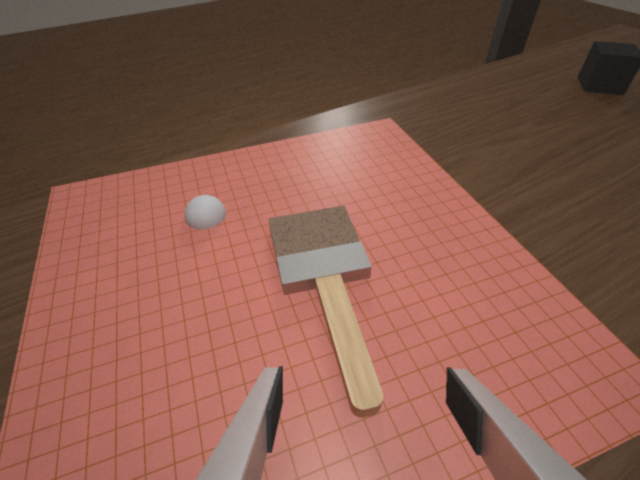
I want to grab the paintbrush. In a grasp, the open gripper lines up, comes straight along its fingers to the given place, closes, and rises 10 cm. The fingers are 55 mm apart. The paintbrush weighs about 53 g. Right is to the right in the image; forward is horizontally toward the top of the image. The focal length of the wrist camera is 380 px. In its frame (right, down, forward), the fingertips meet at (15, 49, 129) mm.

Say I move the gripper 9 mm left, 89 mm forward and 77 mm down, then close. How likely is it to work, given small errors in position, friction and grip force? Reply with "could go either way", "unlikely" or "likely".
could go either way
